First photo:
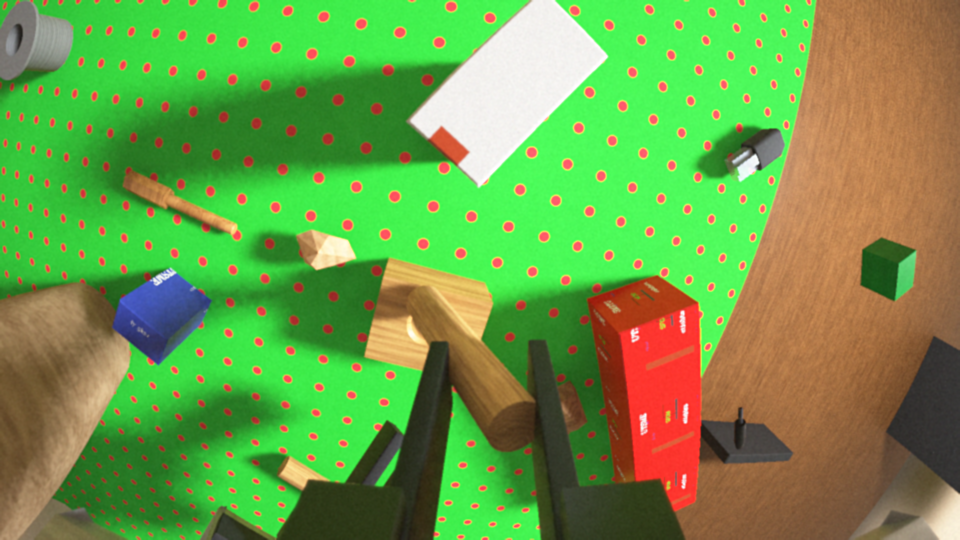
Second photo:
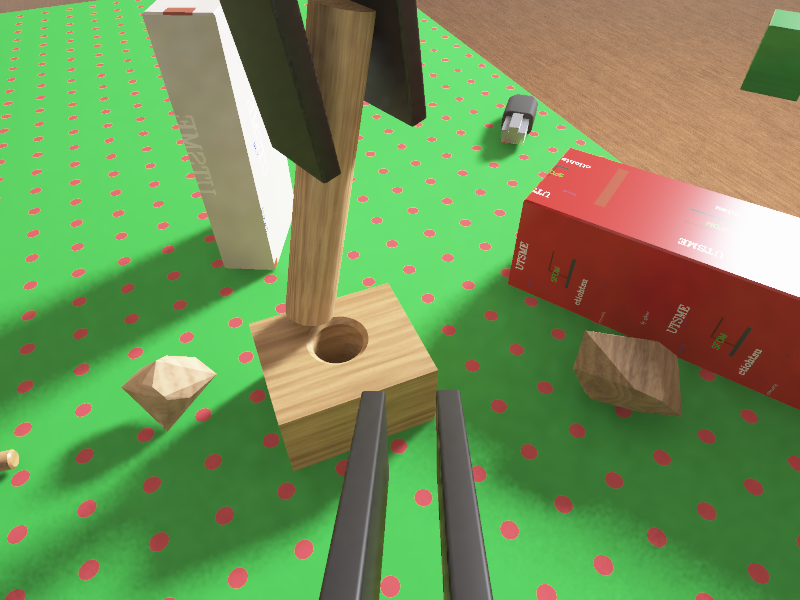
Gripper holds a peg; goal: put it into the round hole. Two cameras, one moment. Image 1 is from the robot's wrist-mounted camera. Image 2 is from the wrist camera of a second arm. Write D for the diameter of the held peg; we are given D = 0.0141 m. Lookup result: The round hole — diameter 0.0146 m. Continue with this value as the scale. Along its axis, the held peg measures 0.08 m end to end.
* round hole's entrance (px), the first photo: (428, 326)
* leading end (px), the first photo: (424, 302)
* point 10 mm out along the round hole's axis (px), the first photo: (429, 337)
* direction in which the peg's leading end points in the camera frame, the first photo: [-0.36, -0.28, 0.89]
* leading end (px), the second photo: (309, 310)
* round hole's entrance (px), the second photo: (337, 339)
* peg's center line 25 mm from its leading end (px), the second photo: (317, 236)
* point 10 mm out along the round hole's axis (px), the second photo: (334, 316)
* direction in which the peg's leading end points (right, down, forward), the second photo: [-0.18, 0.79, 0.58]
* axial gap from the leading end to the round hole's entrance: 4 mm
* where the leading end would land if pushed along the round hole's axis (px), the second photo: (311, 318)
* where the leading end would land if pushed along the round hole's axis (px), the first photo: (424, 299)

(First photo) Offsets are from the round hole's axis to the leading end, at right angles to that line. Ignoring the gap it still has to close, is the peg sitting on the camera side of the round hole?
Yes

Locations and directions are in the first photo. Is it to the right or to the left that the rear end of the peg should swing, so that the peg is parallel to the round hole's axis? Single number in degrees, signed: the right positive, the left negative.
-15

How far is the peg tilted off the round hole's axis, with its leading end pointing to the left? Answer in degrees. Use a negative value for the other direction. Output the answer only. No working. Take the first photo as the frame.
15

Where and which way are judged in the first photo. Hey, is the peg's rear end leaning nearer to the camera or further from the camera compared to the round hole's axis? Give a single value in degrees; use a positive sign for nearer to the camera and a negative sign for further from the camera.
1

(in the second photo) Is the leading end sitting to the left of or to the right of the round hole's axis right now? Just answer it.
left

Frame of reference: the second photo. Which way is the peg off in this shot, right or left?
It's off to the left.
